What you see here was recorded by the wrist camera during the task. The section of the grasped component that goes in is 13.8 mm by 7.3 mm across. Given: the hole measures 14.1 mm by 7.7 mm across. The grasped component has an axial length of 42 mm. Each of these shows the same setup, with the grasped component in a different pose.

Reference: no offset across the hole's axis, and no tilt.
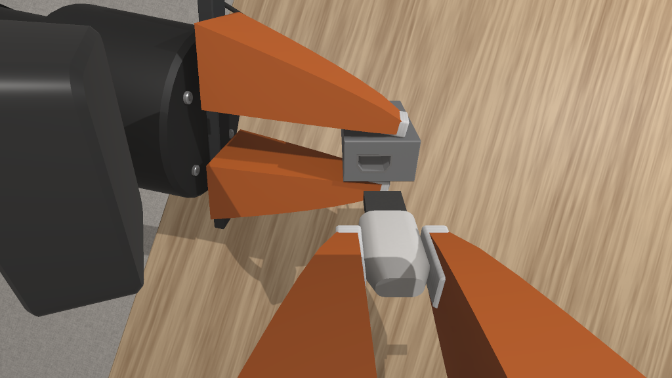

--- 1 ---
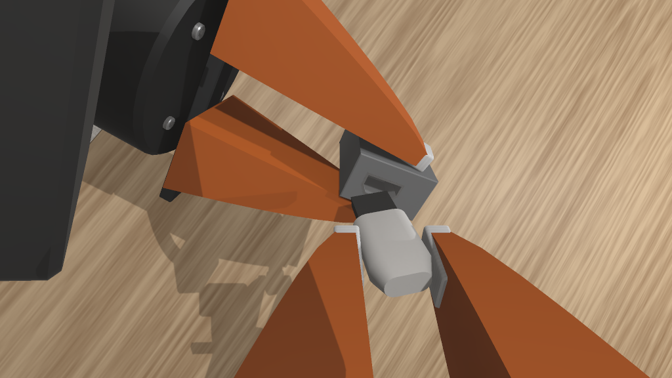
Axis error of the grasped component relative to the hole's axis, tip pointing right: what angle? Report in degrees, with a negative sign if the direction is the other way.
-10

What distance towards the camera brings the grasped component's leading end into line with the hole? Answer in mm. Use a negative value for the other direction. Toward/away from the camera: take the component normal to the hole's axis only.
1

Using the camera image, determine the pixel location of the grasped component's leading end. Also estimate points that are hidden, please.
(369, 201)

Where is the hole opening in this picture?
(380, 188)

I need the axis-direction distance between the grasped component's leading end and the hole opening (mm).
6 mm

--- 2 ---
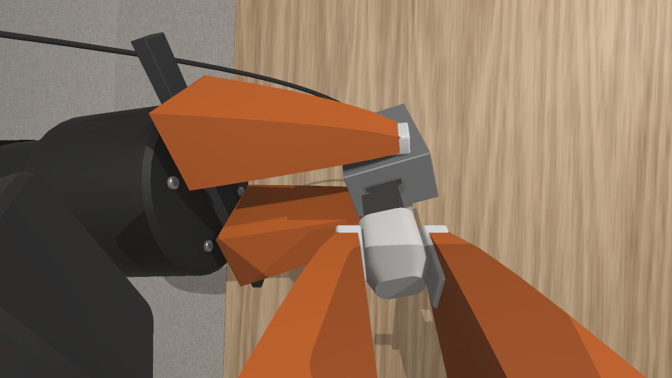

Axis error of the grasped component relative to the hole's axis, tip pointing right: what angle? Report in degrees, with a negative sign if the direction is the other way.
0

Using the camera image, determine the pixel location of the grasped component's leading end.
(381, 198)

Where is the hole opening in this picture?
(385, 191)

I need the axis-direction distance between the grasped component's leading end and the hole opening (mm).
5 mm

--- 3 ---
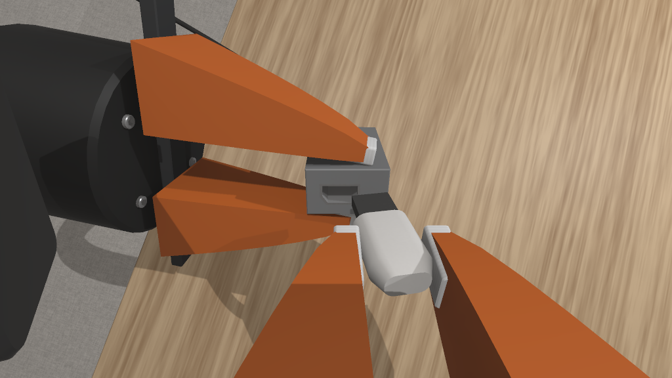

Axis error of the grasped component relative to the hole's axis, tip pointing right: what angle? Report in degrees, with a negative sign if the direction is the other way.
-9

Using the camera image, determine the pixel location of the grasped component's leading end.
(369, 201)

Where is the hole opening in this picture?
(339, 194)

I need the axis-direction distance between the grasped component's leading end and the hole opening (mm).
8 mm

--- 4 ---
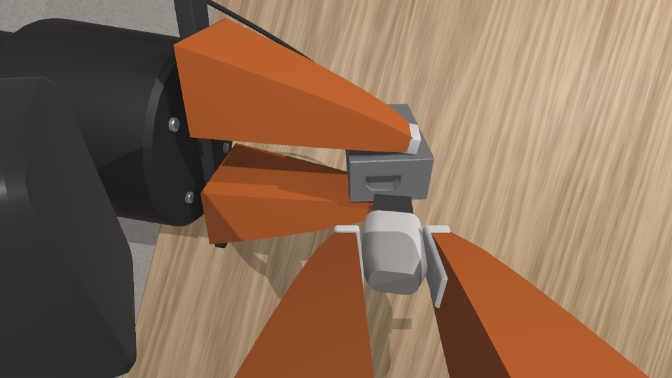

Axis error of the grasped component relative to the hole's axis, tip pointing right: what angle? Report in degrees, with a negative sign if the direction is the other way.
6

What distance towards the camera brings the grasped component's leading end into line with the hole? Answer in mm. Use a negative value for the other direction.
1

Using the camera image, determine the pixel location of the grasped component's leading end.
(391, 203)

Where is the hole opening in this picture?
(382, 183)

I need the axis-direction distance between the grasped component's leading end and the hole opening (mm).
12 mm

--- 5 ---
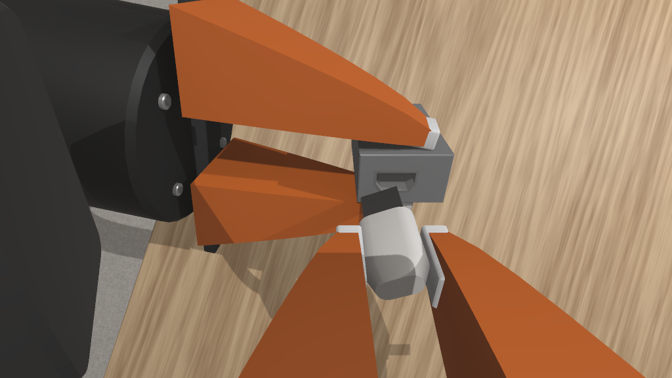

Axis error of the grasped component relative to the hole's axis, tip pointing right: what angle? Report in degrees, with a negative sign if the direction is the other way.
0

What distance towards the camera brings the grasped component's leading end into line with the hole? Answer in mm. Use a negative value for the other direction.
6

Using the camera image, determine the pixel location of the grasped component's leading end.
(381, 198)

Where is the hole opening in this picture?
(395, 181)

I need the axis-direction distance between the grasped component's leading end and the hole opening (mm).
0 mm

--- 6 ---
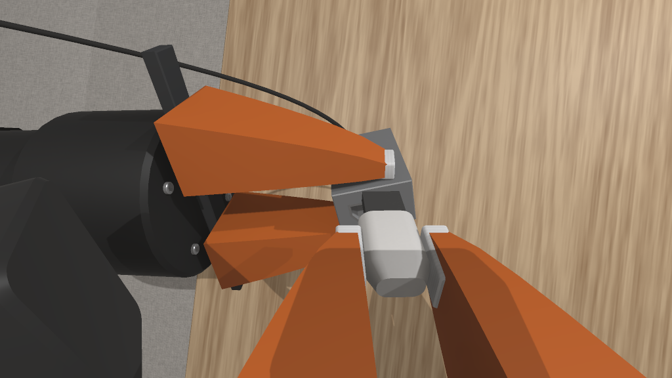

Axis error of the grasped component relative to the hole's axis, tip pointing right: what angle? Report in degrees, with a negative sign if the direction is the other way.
0

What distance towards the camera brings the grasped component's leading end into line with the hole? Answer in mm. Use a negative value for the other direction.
-12

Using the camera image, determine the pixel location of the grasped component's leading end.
(379, 198)

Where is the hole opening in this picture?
(368, 210)

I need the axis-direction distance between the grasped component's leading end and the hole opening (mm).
9 mm

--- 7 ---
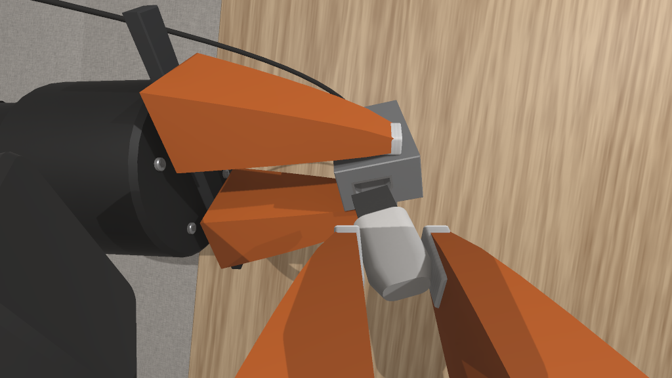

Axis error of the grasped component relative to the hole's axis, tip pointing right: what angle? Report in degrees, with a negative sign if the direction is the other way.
-8

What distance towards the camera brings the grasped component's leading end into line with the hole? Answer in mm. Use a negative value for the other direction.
-3

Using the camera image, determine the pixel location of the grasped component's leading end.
(370, 197)

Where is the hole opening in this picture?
(373, 188)

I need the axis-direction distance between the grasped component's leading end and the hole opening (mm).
8 mm
